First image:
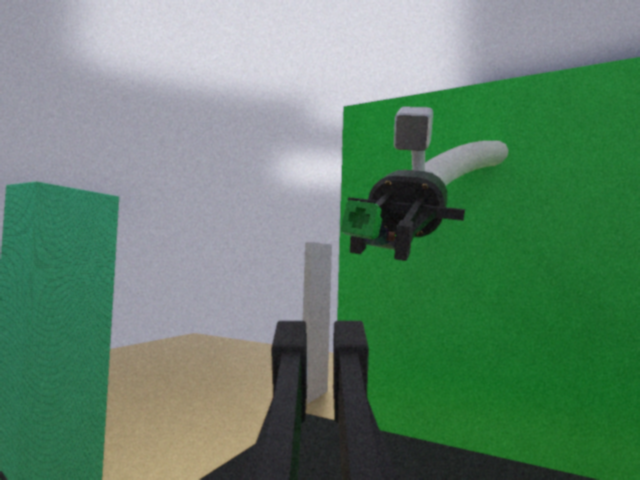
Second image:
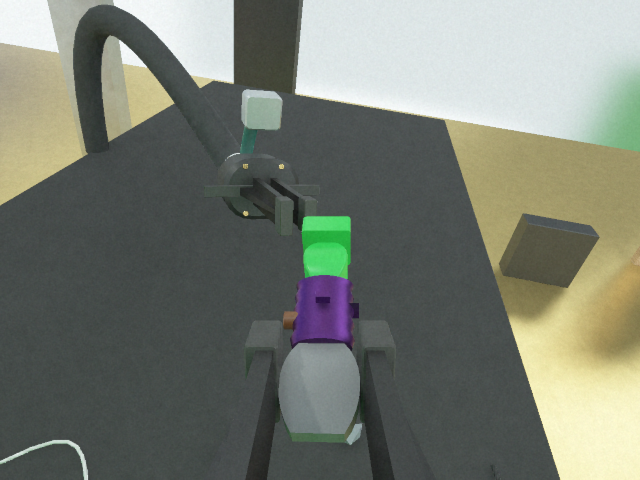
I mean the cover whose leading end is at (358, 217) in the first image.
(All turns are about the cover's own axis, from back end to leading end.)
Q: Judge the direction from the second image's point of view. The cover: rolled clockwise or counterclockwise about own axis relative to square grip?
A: Counterclockwise
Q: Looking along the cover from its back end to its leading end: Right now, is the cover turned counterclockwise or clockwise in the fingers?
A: Counterclockwise
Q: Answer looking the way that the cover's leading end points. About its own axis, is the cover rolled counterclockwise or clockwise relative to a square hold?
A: Counterclockwise
